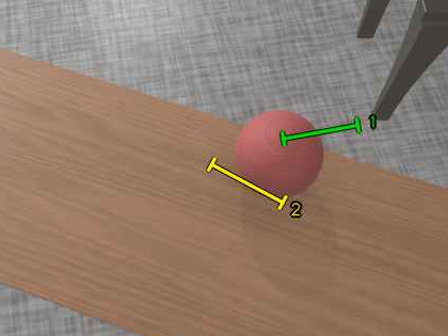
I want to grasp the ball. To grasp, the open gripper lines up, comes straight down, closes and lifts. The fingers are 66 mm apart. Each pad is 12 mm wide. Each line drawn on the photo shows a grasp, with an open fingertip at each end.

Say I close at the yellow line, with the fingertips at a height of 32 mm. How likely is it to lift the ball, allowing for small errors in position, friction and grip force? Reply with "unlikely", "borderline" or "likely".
unlikely
